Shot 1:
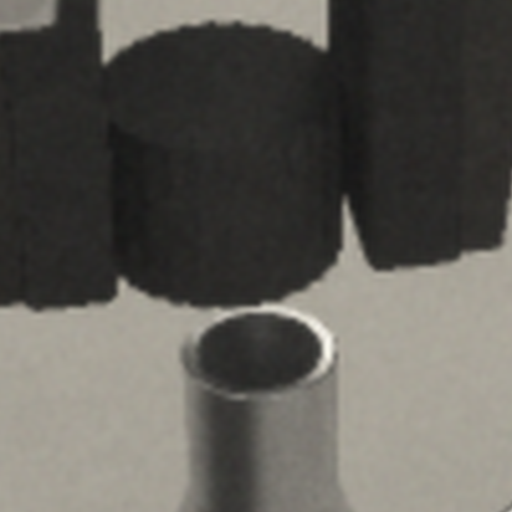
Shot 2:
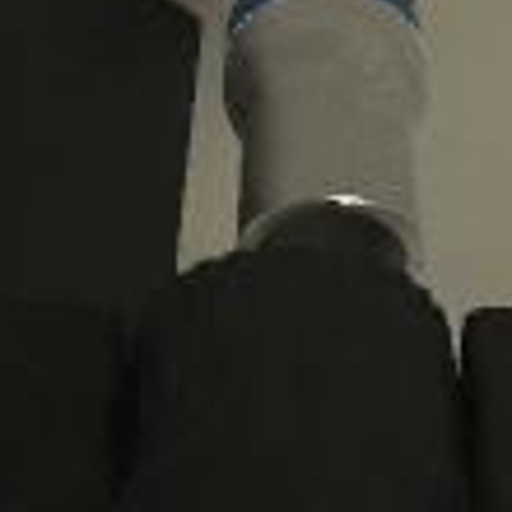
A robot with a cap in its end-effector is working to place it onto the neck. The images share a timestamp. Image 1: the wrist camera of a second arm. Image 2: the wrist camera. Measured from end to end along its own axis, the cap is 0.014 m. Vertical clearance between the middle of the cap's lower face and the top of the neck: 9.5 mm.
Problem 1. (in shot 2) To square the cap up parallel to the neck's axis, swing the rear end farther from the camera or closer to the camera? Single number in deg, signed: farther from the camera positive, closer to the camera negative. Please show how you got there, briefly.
Leading end at x=291, y=348
10 mm back along its center line: x=294, y=471
If it were straight, that would be at x=290, y=473
The difference has a component of 2.0 px closer to the camera
At about 10.27 px/mm, that's 2.0 / 10.27 = 0.2 mm
Its rear end leans asin(0.2 / 10) = 1° that way, so its leading end points farther from the camera
Final answer: 1

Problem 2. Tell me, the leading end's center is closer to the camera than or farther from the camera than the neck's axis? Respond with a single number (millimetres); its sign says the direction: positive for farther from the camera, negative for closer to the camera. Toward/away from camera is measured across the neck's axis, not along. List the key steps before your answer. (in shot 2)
Shot 2: leading end at x=291, y=348, neck at x=329, y=262
Shot 1: leading end at x=222, y=240, neck at x=259, y=350
Let g be the gap along the axis, d the offset away from shot 2's camera, and s the offset to the right in shot 2
s ≈ -2.3 mm
In shot 2 it looks 5.5 mm out along the axis: 0.7 g + 0.71 d + 0.01 s = 5.5
In shot 1 it looks 8.3 mm out along the axis: 0.79 g - 0.6 d + 0.1 s = 8.3
Solving: g = 9.6 mm, d = -1.6 mm
Final answer: -1.6
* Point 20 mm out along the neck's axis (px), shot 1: x=252, y=131
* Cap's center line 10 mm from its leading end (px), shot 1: x=219, y=127
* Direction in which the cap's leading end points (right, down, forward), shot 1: [0.08, 0.82, 0.57]
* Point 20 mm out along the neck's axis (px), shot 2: x=335, y=495
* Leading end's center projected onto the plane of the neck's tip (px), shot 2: x=292, y=245
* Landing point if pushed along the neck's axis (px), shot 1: x=225, y=341
